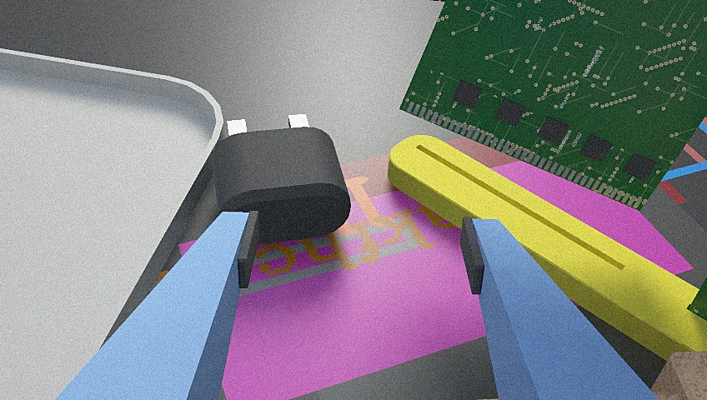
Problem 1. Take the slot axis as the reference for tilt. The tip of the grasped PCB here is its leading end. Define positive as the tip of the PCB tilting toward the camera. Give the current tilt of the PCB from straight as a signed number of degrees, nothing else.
14
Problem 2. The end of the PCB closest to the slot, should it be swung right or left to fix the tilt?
It should be swung right.
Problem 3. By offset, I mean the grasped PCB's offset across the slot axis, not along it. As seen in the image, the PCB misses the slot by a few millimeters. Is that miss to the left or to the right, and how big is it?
To the left, 1 mm
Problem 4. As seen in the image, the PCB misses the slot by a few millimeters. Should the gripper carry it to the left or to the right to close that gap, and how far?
To the right, 1 mm
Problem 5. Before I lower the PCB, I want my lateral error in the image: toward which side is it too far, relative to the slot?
The left.
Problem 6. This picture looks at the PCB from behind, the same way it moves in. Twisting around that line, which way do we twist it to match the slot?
Clockwise.
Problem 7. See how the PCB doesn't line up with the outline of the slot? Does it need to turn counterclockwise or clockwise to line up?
clockwise
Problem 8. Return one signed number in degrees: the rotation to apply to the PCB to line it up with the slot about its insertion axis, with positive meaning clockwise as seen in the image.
29
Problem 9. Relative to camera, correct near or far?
Far
